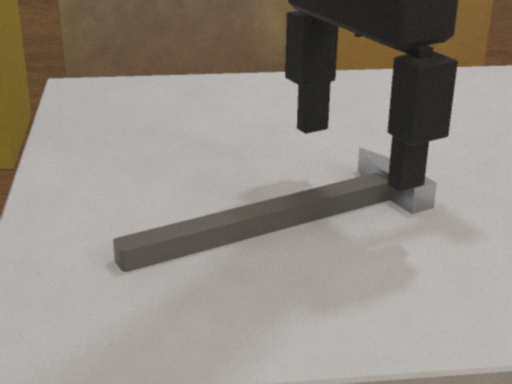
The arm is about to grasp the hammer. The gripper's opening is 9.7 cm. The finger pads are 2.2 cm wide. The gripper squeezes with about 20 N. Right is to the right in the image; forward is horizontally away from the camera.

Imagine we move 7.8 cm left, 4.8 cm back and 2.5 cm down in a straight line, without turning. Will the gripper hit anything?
No
